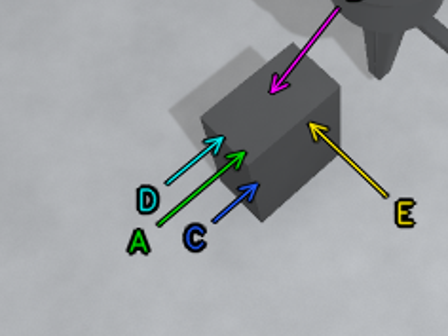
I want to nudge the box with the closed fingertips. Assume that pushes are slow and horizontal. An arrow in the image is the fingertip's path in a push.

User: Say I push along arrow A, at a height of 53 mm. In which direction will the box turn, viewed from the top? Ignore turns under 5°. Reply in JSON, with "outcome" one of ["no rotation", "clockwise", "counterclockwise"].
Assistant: {"outcome": "no rotation"}
